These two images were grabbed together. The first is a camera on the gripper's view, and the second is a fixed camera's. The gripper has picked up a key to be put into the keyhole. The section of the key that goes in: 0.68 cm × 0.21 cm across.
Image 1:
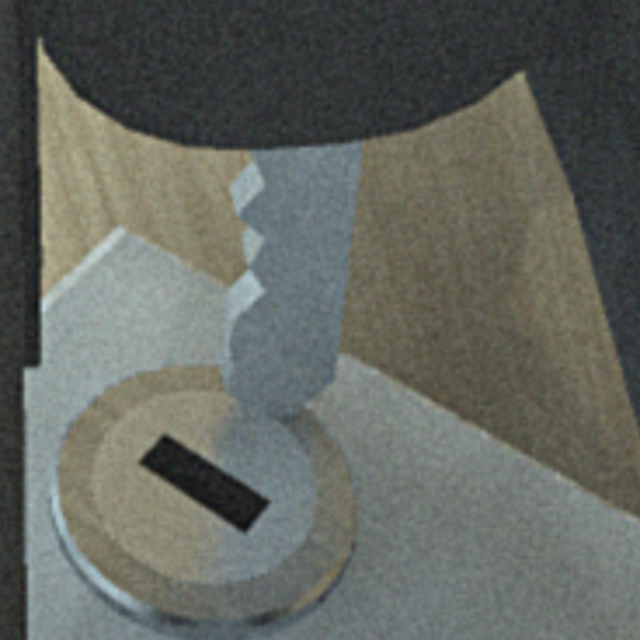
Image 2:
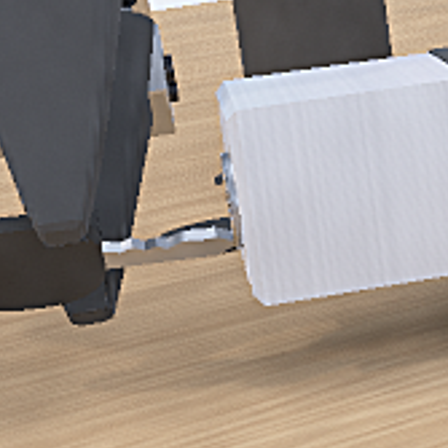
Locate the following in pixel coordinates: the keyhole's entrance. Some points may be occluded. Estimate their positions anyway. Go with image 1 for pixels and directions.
(203, 482)
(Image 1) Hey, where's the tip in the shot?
(270, 402)
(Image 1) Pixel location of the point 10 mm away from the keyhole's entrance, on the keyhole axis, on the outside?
(212, 366)
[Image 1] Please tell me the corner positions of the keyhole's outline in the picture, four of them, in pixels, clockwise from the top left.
(164, 432), (272, 501), (245, 535), (136, 463)
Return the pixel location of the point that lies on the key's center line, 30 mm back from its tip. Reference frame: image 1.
(302, 18)
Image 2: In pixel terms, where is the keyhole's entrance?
(227, 201)
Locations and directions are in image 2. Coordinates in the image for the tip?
(232, 238)
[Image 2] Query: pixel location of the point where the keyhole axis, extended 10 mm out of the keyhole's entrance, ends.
(172, 209)
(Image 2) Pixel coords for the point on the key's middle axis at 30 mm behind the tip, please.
(62, 259)
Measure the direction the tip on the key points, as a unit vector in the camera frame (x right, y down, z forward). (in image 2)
[0.97, -0.12, 0.22]
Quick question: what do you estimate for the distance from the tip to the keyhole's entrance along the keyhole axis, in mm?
0.2 mm
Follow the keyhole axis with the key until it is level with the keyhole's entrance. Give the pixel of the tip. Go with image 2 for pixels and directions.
(233, 238)
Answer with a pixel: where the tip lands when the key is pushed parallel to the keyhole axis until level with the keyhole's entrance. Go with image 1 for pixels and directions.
(270, 405)
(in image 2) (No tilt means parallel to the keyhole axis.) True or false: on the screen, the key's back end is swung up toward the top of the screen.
True
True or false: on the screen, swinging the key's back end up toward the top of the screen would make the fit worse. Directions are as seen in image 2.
True
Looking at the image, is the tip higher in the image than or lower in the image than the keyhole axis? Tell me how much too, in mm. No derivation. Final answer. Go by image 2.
lower, 6.9 mm
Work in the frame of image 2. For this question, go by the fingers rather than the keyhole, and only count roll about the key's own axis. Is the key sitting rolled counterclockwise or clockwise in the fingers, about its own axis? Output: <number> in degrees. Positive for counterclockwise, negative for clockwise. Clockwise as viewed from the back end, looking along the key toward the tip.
3
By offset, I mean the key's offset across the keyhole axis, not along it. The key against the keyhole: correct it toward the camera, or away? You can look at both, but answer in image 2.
toward the camera
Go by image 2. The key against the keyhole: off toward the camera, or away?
away
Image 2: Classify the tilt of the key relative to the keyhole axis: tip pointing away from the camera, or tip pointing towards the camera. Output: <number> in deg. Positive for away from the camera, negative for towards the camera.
0
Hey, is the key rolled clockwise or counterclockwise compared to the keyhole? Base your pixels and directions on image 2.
counterclockwise
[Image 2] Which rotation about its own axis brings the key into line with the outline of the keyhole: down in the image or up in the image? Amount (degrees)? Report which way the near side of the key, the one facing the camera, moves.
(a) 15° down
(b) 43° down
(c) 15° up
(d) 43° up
b
